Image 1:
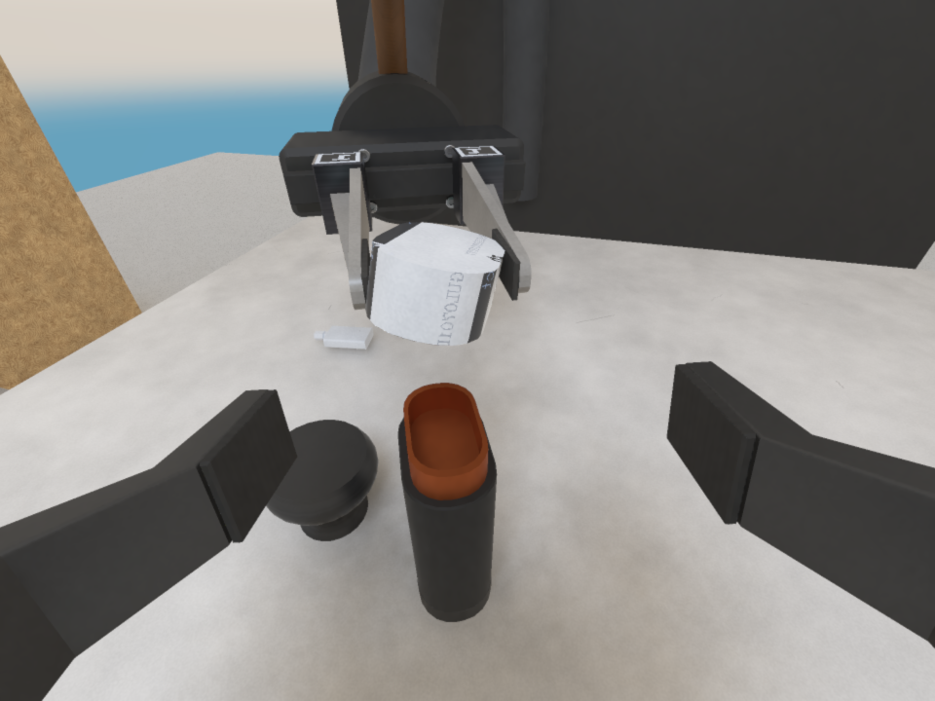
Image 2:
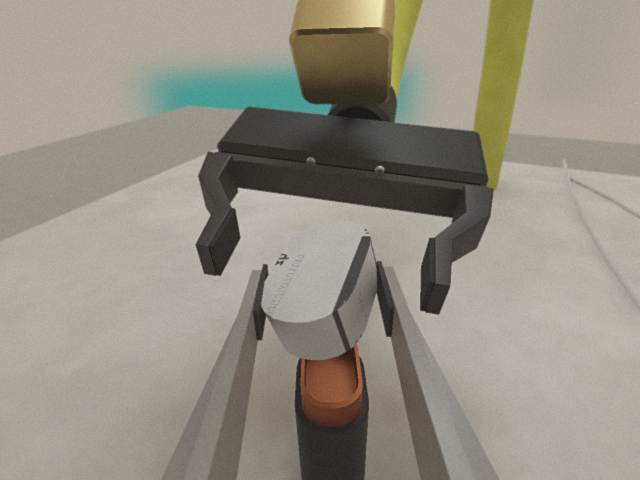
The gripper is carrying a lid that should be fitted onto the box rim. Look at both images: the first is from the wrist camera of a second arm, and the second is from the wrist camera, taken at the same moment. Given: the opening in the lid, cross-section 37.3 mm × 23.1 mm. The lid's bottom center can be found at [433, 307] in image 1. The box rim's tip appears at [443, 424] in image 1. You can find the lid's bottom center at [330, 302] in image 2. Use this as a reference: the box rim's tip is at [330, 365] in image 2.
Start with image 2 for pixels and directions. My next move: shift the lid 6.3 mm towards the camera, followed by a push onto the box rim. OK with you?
No. That move goes the wrong way. Tilt the lid's top 13.5° right and 7.0° away from the camera, pivoting on its bottom. Twist it 21.2° counterclockwise, as seen from its top. Move the lid 6.3 mm away from the camera. Then guide it straight on.
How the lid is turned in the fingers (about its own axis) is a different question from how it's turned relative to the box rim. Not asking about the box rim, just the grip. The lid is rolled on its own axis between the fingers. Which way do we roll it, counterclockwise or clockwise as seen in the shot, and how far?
Counterclockwise, 20.4°
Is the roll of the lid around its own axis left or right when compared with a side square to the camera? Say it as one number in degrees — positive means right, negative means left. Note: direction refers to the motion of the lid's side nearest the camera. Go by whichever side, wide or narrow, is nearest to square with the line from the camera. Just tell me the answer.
-32.8
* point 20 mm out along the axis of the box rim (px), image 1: [440, 369]
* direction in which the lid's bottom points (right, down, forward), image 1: [-0.20, 0.87, 0.45]
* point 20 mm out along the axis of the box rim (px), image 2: [330, 324]
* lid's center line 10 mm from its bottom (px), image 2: [322, 279]
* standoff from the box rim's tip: 34.8 mm
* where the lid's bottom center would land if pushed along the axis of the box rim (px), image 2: [331, 379]
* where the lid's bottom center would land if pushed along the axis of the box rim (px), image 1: [440, 408]
